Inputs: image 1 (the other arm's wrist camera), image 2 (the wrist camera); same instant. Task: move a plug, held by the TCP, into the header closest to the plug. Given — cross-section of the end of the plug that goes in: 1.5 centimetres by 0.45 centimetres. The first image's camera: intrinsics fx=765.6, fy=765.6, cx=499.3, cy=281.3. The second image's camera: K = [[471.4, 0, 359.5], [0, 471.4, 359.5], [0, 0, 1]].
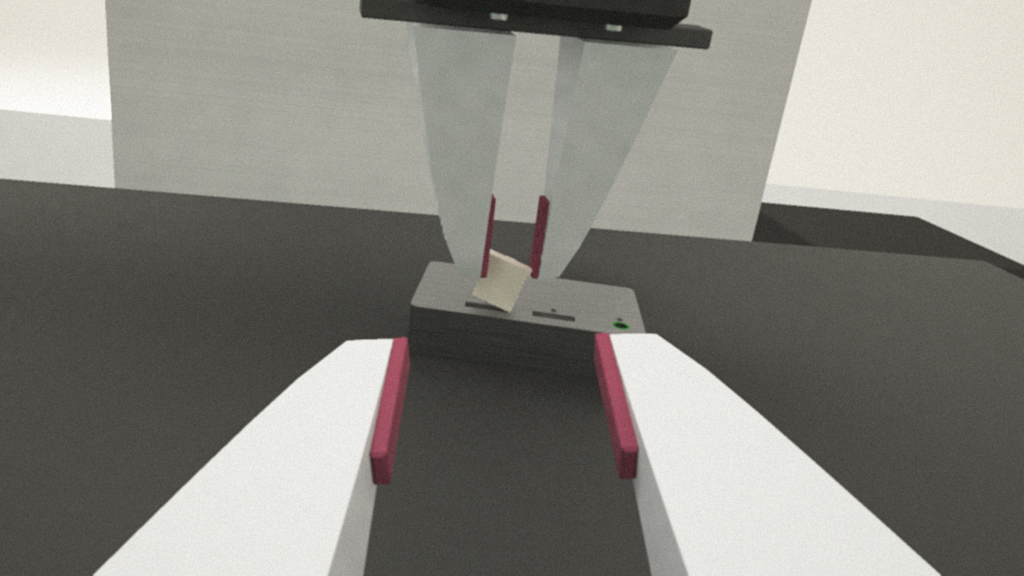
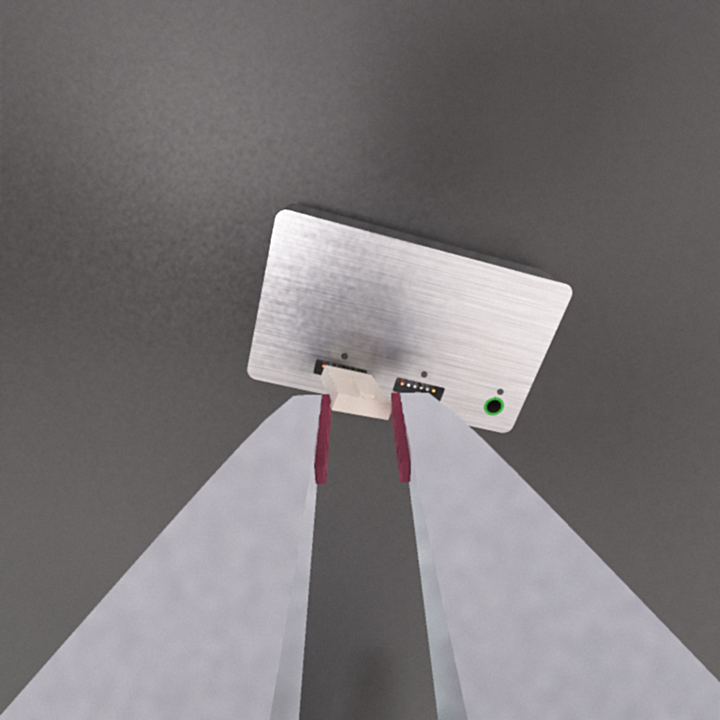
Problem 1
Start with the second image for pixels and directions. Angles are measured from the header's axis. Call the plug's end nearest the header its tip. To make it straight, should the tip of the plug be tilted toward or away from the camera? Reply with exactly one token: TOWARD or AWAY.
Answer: AWAY
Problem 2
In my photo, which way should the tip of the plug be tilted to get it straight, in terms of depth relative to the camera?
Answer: Away from the camera
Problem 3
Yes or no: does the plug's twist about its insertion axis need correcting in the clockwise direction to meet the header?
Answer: No
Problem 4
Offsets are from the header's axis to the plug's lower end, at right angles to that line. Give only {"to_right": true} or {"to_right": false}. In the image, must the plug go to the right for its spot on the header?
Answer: {"to_right": false}
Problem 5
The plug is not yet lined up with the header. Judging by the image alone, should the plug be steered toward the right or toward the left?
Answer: Toward the left
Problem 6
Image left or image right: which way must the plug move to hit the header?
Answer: Image left
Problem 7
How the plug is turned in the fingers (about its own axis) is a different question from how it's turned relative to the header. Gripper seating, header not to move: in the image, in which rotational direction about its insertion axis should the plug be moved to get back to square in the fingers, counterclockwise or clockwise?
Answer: Counterclockwise
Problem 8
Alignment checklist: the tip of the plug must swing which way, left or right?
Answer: right
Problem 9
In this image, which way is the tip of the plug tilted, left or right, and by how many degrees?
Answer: Left, 15 degrees
